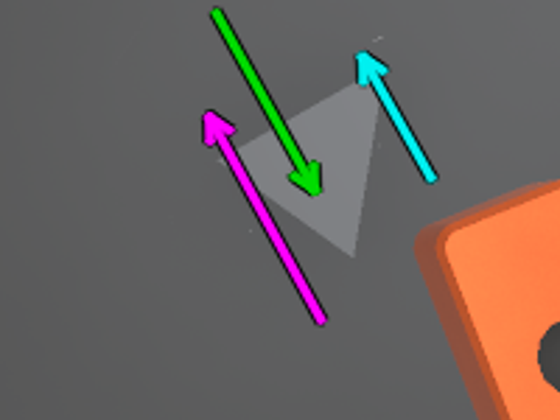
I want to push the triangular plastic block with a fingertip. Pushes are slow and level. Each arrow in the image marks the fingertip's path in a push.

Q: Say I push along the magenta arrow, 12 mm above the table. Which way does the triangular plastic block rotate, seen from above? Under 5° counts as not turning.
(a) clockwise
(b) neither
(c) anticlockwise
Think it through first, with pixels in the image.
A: The push goes from (321, 320) to (209, 116).
In the image, it goes mostly up.
The center of mass is at (318, 160).
The push's line passes left of the center of mass.
Pushing up, left of the center of mass, turns it clockwise.
Answer: a
